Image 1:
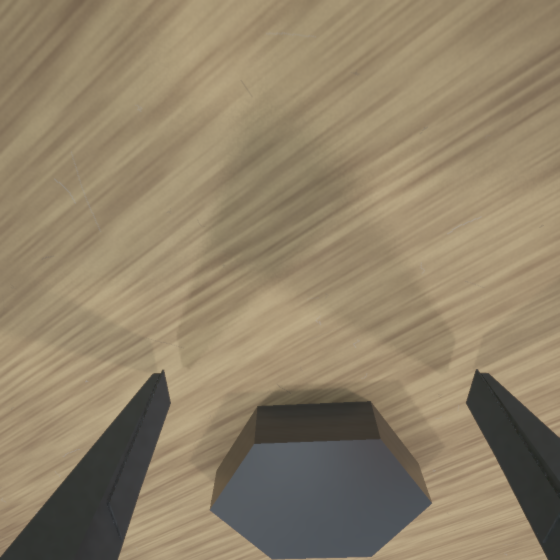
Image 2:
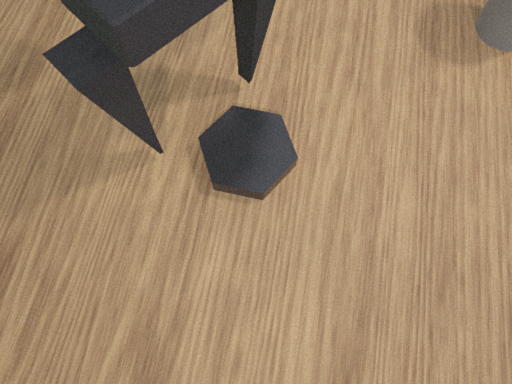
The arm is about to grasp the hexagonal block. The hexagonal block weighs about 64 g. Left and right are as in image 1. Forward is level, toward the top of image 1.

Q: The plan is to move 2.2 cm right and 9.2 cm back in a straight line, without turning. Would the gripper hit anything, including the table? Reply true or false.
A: true
